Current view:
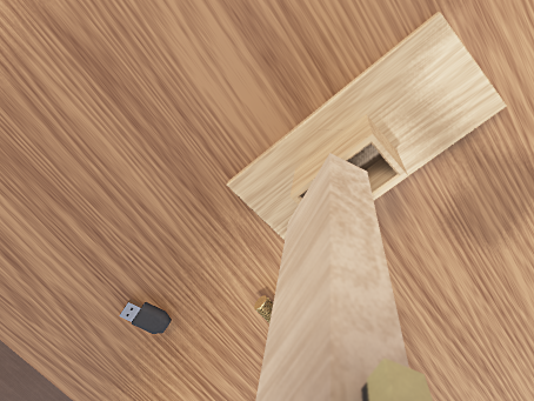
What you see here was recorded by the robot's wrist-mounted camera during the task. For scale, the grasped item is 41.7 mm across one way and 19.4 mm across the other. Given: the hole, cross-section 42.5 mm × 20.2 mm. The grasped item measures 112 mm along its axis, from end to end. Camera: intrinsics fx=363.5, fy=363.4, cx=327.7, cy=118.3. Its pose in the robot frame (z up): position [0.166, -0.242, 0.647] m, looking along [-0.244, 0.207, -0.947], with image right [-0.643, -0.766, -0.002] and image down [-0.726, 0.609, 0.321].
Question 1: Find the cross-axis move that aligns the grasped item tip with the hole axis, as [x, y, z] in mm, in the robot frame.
[-2.7, -11.1, 0.0]
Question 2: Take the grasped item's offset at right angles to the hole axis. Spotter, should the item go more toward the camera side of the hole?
Yes
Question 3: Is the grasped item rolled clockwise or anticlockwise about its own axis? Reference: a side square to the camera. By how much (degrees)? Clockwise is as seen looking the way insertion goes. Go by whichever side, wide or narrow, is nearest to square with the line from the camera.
28 deg clockwise
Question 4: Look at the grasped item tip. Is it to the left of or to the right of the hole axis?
Left
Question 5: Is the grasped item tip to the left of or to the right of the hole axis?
Left
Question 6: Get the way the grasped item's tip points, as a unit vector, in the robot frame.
[0.00, 0.00, -1.00]
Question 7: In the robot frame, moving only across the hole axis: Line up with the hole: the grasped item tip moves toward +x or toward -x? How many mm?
3 mm -x
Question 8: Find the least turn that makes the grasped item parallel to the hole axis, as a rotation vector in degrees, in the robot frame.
[0, 0, 0]
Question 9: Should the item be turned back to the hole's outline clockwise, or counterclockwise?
clockwise
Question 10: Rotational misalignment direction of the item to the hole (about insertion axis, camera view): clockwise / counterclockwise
counterclockwise
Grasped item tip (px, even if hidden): (326,196)
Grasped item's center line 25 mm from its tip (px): (326,228)
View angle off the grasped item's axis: 31 deg
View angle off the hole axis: 29 deg
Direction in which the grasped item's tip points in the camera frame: [0.00, -0.32, 0.95]
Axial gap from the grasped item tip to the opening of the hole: 0 mm
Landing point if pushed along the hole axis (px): (326,196)
